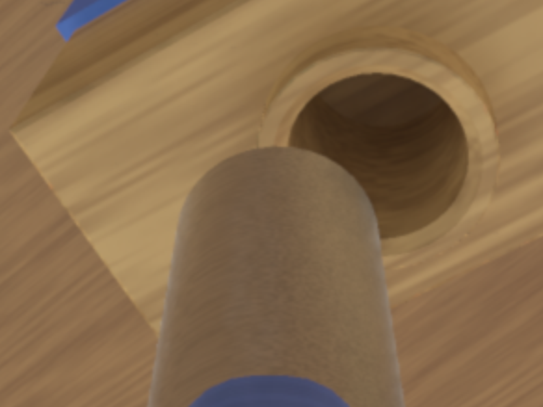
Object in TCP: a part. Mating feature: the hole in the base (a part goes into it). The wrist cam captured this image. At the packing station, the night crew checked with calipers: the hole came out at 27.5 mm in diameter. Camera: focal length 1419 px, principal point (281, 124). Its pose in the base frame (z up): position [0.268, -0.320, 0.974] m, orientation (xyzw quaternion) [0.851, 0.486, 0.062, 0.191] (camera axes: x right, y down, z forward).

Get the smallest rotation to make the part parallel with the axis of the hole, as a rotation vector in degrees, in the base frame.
[5, -1, 0]

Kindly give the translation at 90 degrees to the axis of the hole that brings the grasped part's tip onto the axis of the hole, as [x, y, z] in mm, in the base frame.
[8.6, 9.3, 0.0]

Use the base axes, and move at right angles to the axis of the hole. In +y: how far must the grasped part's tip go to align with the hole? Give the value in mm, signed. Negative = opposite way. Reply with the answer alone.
+9.3

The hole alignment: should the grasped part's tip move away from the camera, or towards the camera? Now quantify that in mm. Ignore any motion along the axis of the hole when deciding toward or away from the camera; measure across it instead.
away, 1.4 mm

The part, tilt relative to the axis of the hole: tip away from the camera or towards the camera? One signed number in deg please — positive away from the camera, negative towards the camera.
+3

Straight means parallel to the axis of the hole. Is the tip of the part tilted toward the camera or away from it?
away

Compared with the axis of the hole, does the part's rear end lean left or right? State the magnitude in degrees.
right, 4 degrees

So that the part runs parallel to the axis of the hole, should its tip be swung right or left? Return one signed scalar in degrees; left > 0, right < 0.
-4

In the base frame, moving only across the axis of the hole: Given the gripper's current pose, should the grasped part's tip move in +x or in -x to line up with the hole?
+x
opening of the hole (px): (376, 163)
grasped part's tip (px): (277, 240)
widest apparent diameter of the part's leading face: 202 px
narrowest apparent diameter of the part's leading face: 182 px
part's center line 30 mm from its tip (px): (276, 357)
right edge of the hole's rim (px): (468, 173)
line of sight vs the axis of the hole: 24 degrees
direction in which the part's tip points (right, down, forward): [0.00, -0.35, 0.94]
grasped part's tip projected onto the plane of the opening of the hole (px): (294, 145)
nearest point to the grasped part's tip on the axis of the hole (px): (372, 260)
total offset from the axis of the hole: 12.6 mm
